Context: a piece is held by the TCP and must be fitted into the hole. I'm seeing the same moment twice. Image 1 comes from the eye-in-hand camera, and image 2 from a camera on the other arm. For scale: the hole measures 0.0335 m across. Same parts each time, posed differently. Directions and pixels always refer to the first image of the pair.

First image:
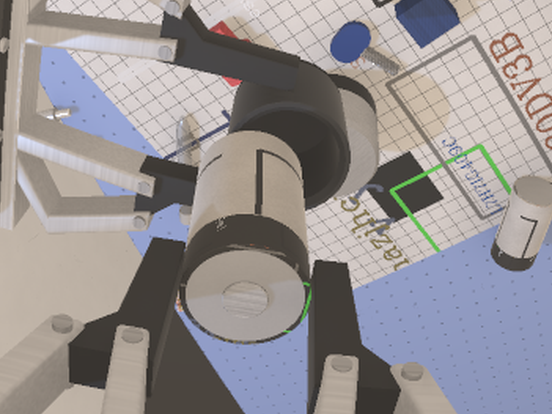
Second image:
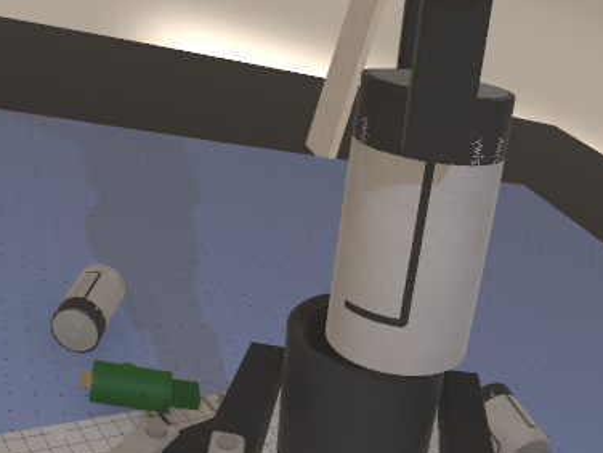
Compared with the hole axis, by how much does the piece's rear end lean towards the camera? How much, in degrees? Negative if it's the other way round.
-1
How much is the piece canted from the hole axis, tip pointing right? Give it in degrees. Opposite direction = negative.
-2
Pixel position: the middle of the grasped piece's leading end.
[250, 176]
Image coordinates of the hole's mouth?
[287, 160]
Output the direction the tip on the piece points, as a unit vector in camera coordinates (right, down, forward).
[0.01, -0.32, 0.95]

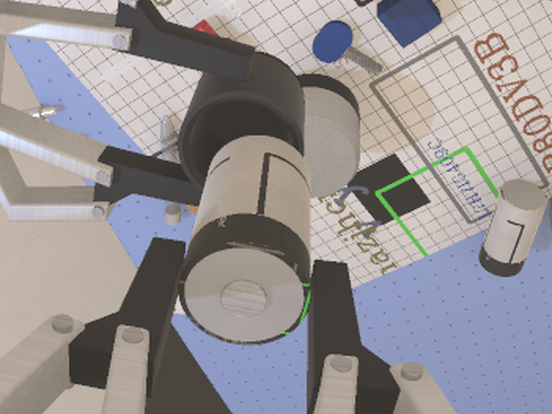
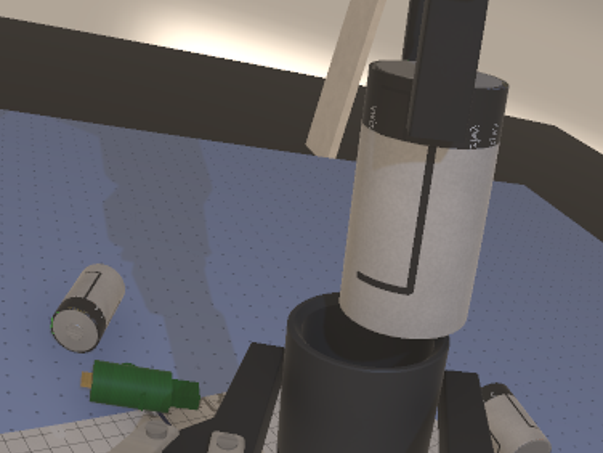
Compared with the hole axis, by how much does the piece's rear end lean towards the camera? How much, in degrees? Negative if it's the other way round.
0
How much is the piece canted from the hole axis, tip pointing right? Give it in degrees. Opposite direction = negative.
0
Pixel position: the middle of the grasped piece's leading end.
[259, 180]
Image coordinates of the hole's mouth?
[240, 150]
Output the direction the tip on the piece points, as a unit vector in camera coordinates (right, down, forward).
[0.06, -0.29, 0.96]

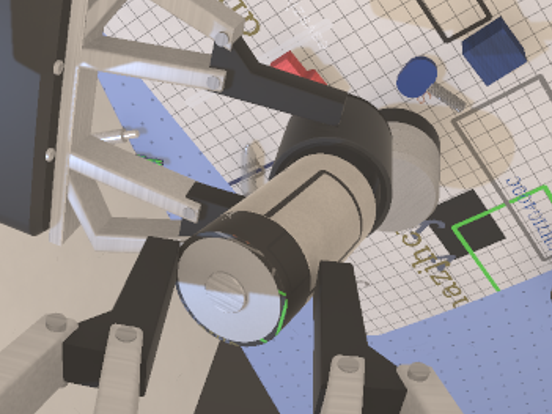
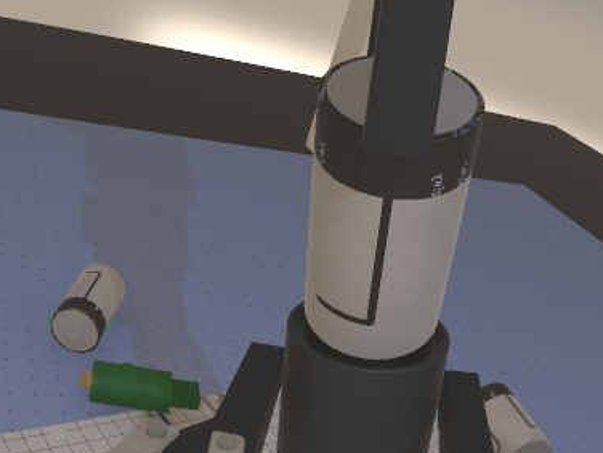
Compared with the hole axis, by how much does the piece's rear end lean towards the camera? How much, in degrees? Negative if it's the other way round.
2
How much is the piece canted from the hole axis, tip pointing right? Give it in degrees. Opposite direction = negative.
19
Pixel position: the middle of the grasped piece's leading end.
[327, 202]
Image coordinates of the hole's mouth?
[329, 194]
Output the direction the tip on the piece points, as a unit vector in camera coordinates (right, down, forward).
[0.48, -0.17, 0.86]

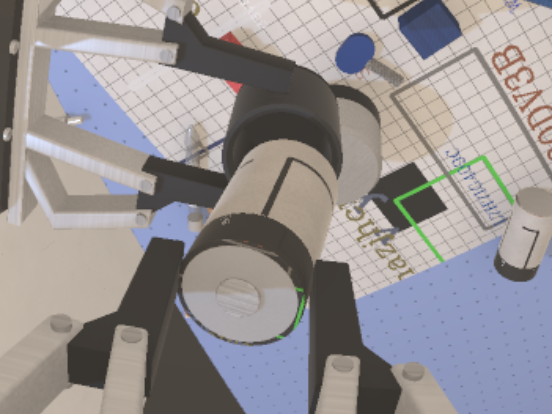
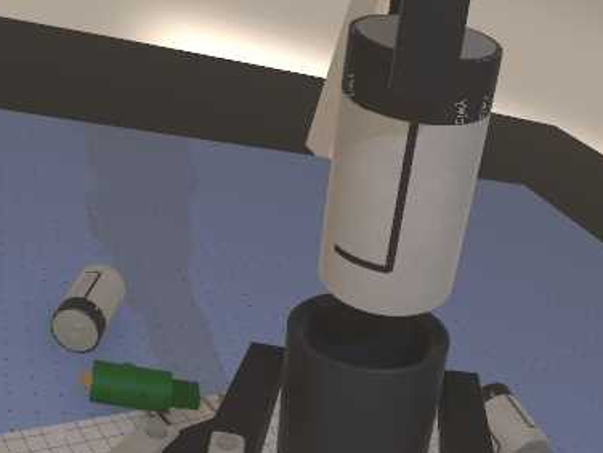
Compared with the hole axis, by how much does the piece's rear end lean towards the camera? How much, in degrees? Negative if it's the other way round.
0
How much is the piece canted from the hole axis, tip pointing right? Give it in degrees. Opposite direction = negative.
9
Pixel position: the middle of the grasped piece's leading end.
[287, 186]
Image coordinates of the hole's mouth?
[281, 160]
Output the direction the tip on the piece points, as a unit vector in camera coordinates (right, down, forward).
[0.23, -0.26, 0.94]

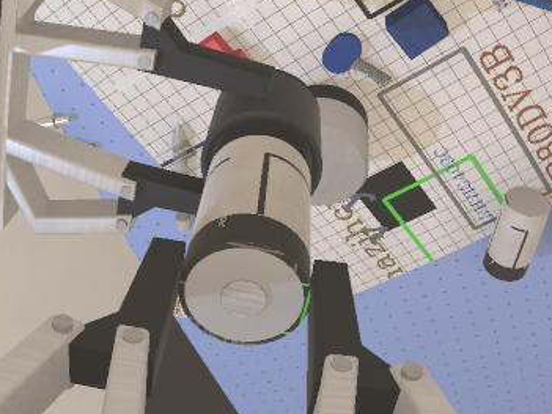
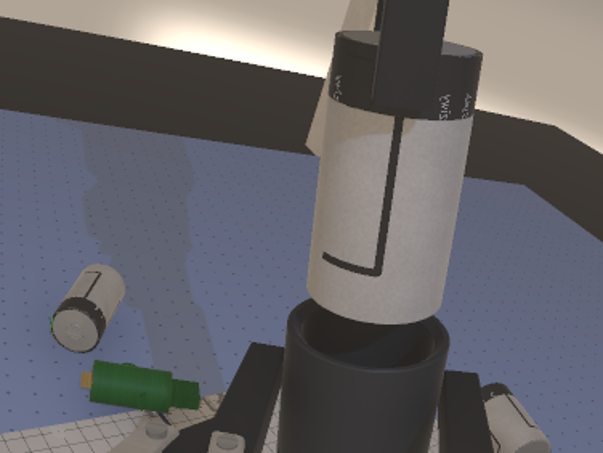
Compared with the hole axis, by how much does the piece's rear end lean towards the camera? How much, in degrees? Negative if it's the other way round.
0
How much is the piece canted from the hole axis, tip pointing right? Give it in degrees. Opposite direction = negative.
0
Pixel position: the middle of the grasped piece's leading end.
[259, 180]
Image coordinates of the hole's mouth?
[261, 166]
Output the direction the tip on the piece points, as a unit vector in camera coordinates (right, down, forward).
[0.06, -0.29, 0.96]

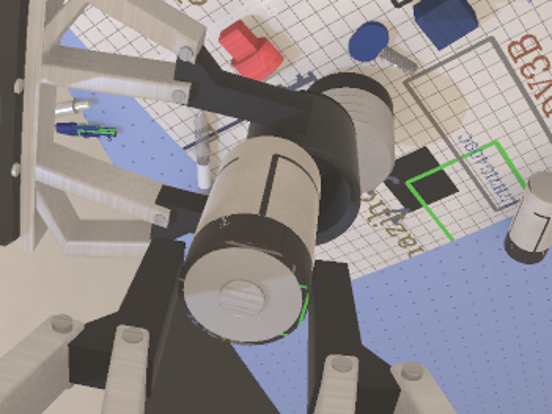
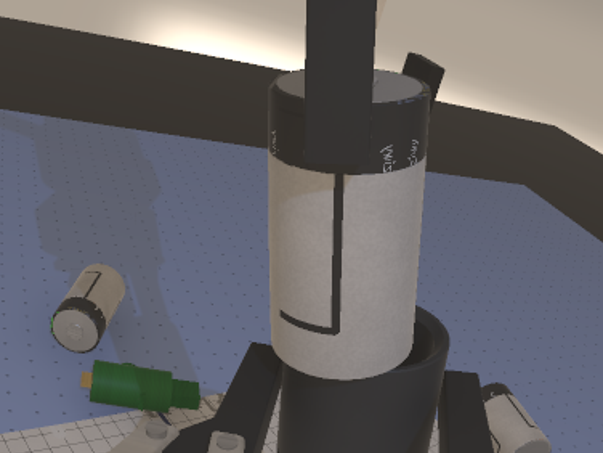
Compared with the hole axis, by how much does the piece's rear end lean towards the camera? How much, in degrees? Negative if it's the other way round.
5
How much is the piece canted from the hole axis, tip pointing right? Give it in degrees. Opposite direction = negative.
3
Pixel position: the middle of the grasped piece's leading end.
[269, 182]
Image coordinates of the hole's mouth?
[299, 200]
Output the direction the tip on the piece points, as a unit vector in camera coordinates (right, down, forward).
[0.12, -0.28, 0.95]
